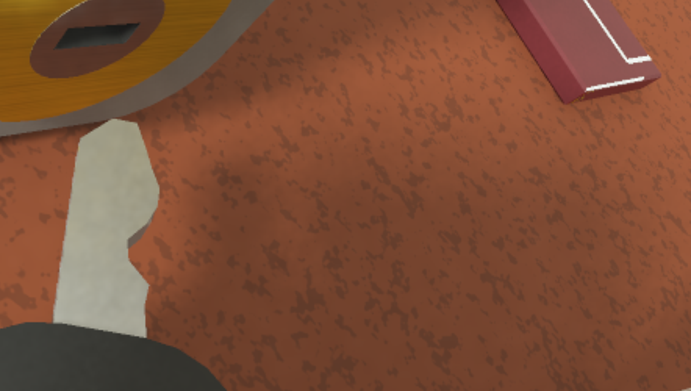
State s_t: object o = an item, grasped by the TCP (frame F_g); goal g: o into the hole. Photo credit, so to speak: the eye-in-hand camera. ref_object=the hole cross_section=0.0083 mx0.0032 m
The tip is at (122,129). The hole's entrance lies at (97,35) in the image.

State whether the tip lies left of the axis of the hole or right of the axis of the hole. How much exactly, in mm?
1.7 mm left
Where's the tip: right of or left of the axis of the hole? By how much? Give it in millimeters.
1.7 mm left
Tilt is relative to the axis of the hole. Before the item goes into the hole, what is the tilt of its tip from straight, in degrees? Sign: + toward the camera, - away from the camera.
-25.2°
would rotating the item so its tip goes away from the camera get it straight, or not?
no
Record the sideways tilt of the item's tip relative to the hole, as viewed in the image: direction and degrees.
Right, 23.2°
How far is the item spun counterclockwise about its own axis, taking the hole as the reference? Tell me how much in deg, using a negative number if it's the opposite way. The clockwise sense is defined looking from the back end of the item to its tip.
16.6
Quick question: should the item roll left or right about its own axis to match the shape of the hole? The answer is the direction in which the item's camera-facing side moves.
Right
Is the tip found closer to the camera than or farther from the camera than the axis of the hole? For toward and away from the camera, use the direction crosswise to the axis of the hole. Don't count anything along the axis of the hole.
Farther
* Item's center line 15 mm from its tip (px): (107,267)
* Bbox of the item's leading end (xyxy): [108, 118, 137, 139]
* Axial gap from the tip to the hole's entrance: 8.5 mm
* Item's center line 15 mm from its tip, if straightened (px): (191,275)
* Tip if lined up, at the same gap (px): (135,112)
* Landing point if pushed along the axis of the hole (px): (86,53)
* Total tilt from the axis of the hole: 33.8°
